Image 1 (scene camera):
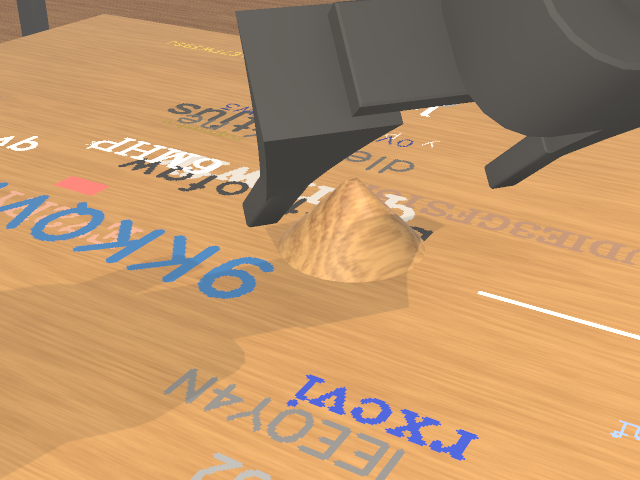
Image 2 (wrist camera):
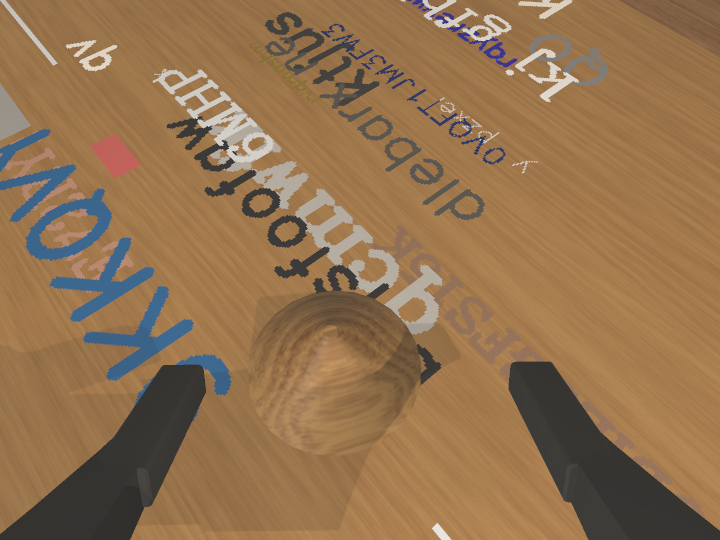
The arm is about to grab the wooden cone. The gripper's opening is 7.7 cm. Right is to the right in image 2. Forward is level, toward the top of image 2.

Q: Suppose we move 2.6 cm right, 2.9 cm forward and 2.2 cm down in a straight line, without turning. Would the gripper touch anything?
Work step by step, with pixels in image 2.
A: Path of the gripper's tip: (357, 377) to (438, 312)
Height above the table: 2.5 cm to 0.3 cm
After 2.5 cm, a finger hits the wooden cone at (274, 351).
Answer: Yes.
